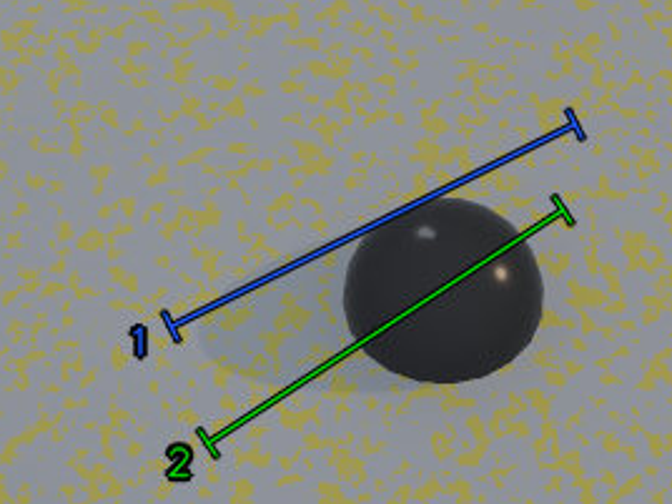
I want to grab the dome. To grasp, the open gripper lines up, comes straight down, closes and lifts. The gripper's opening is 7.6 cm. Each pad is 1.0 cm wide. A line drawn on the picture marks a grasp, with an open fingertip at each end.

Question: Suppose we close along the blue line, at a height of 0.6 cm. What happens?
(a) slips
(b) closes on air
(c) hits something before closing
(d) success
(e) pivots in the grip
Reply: a
